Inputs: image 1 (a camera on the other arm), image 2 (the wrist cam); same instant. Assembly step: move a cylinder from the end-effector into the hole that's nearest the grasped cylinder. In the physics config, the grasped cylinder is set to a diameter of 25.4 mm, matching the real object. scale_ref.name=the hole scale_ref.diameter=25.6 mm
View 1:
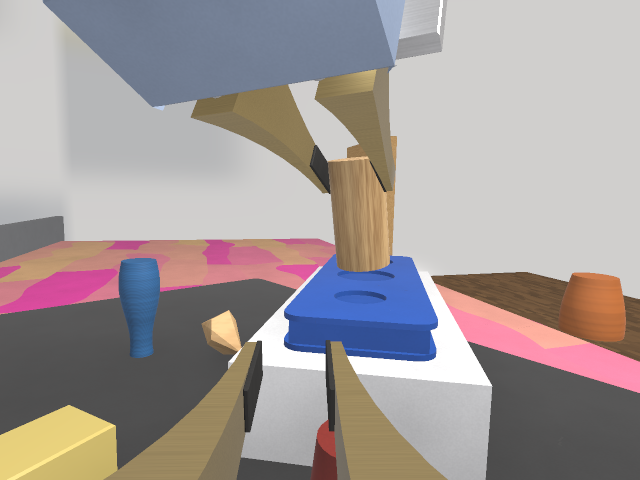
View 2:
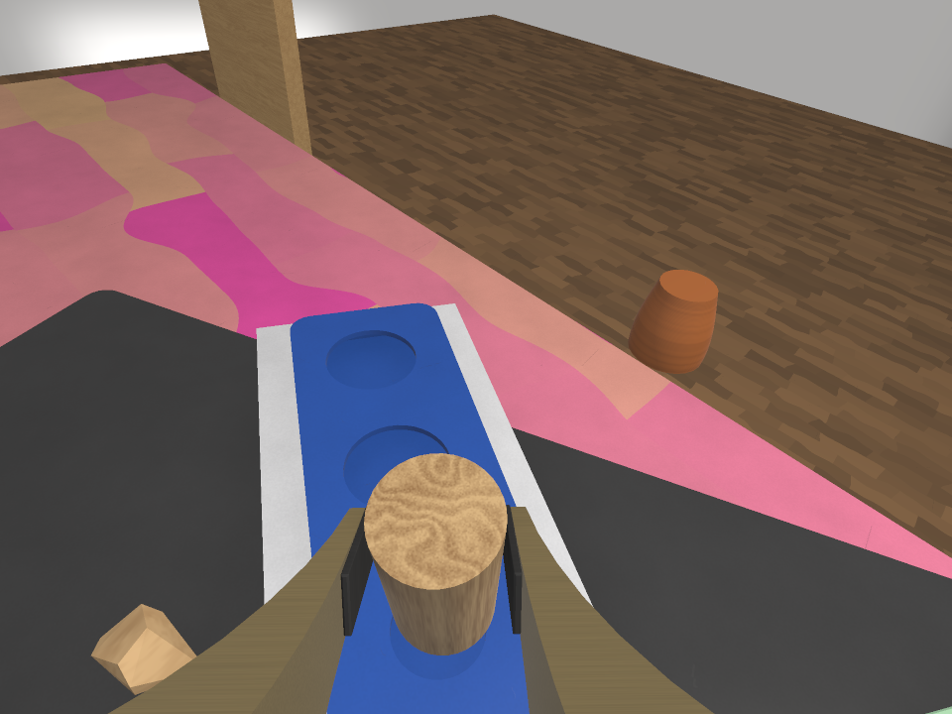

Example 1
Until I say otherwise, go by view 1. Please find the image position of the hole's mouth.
(360, 296)
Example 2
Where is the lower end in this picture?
(363, 263)
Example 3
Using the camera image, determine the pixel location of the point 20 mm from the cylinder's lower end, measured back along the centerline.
(360, 222)
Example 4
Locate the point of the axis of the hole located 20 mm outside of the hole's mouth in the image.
(361, 256)
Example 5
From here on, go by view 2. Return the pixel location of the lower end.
(443, 598)
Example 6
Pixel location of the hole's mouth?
(438, 627)
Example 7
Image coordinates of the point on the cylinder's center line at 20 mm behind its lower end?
(441, 571)
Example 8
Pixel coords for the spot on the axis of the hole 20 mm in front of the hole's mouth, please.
(439, 592)
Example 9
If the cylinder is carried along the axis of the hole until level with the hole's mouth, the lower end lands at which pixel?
(442, 628)
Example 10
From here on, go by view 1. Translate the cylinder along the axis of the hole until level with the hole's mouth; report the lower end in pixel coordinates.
(362, 297)
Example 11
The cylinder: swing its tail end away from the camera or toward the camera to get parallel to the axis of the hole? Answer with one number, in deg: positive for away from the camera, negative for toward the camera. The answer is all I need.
8
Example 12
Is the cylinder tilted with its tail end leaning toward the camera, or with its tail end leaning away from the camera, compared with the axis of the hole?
toward
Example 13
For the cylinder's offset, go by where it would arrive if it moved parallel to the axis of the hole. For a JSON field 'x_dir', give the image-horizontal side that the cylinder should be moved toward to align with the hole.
left
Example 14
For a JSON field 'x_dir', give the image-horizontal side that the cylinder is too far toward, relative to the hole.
right
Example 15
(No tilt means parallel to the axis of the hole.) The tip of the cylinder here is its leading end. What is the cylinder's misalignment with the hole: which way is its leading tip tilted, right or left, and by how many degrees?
Right, 6 degrees
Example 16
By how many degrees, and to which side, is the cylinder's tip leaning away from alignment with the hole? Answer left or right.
6 degrees, right
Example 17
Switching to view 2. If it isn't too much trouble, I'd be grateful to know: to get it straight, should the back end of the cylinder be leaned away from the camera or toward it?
Away
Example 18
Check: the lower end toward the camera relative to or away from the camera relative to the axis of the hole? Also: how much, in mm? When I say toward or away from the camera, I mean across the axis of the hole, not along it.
0.0 mm
